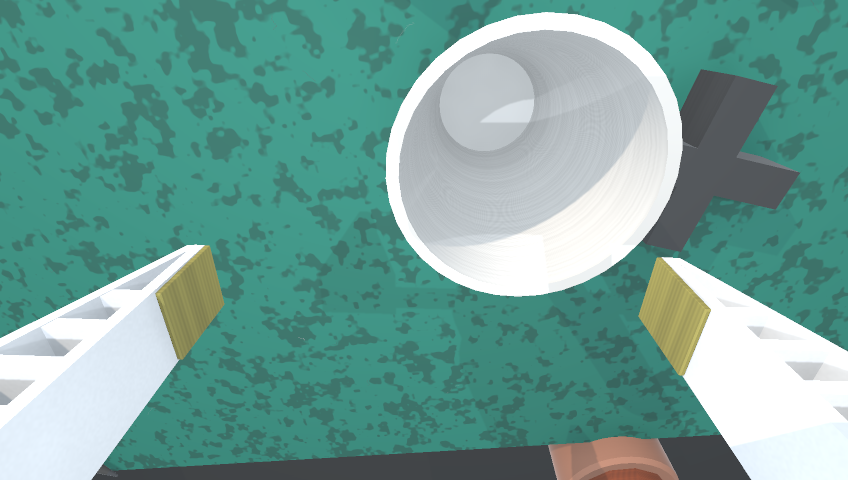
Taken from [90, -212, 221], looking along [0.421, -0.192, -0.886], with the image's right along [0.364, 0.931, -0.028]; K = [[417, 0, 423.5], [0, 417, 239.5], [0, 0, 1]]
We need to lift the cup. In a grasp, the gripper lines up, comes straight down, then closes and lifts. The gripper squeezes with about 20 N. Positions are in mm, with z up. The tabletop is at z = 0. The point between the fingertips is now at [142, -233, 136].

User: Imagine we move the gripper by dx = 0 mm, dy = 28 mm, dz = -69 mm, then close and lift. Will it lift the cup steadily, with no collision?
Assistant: Yes
